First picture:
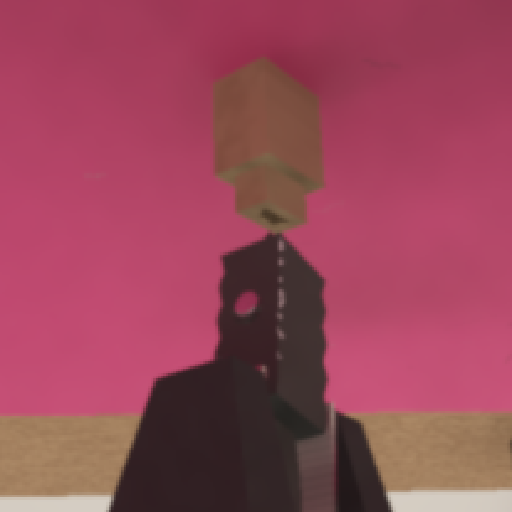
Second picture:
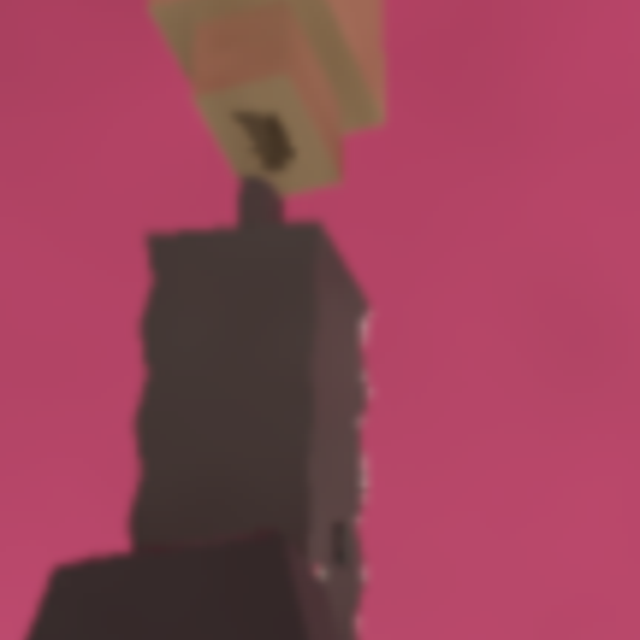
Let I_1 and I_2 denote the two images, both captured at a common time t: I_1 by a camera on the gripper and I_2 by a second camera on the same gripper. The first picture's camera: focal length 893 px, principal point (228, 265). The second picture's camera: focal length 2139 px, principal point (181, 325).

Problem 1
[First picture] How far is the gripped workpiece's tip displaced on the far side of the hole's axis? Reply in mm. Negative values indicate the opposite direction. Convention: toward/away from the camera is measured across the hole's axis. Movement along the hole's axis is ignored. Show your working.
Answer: The first picture: tip at (274, 241), hole at (272, 218)
The second picture: tip at (264, 191), hole at (268, 141)
Let g be the gap along the axis, d the offset away from the first picture's camera, and s the offset to the right in the first picture
s ≈ 0.2 mm
In the first picture it looks 3.2 mm out along the axis: 0.9 g + 0.44 d = 3.2
In the second picture it looks 2.7 mm out along the axis: 0.74 g - 0.65 d - 0.18 s = 2.7
Solving: g = 3.6 mm, d = -0.1 mm
Answer: -0.1

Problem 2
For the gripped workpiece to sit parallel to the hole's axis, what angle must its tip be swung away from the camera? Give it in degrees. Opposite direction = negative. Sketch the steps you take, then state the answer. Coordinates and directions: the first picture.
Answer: If it were straight, the gripped workpiece would be seen about 66° from end-on
It's seen about 50° from end-on
Its back end leans 66 - 50 = 16° closer to the camera, so its tip points farther from the camera
Answer: -16

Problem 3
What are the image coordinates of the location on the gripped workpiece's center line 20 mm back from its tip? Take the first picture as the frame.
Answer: (271, 368)

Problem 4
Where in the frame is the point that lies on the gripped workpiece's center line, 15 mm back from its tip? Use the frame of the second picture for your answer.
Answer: (254, 457)

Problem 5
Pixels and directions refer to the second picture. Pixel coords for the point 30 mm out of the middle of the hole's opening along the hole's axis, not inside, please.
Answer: (262, 623)

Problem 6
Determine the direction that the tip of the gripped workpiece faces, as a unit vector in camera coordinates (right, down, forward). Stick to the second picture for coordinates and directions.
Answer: [0.05, -0.93, 0.36]

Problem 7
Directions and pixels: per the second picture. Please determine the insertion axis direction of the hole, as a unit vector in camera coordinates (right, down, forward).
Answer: [0.03, -0.79, 0.61]

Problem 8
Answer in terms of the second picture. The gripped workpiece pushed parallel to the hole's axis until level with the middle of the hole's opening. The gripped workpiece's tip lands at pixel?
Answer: (265, 141)

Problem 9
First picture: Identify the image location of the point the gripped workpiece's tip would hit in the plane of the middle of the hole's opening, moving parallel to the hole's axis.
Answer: (273, 217)
